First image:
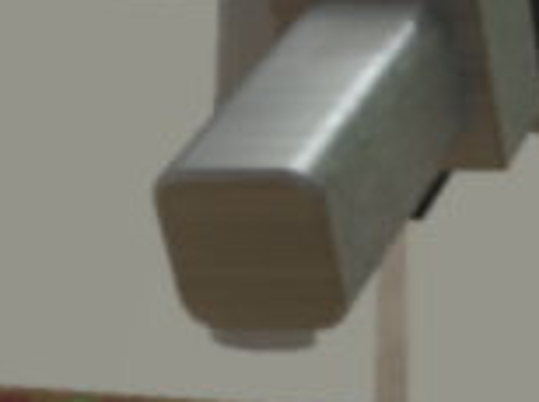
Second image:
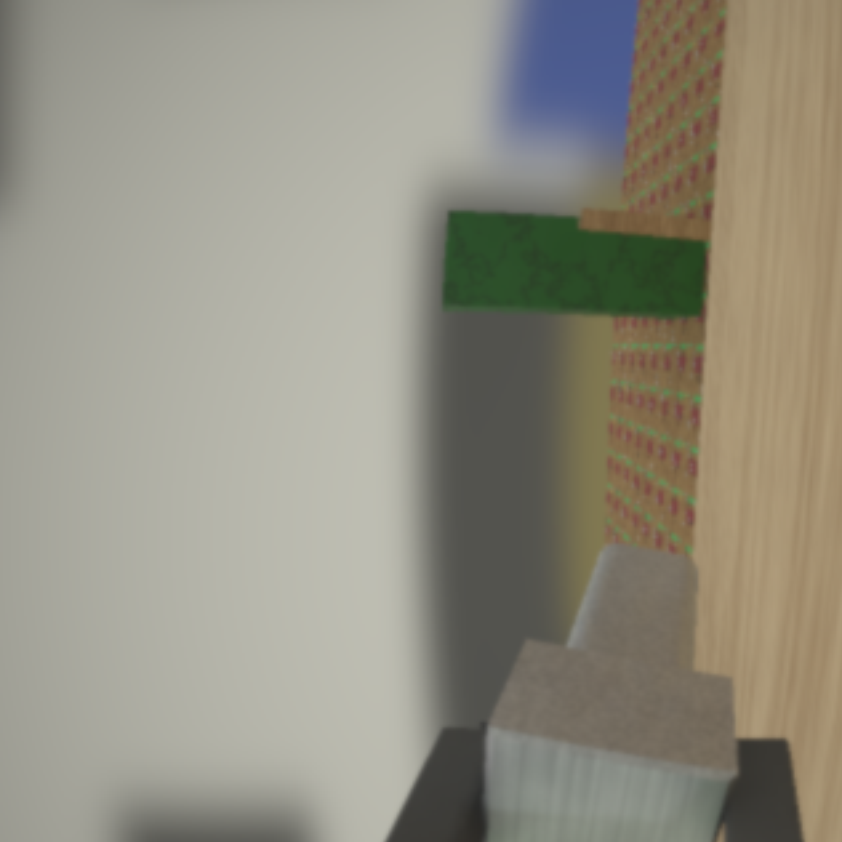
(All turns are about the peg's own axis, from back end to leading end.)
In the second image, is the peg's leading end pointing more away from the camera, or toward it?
away
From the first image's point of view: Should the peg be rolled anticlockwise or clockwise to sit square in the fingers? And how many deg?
clockwise, 10.9 deg
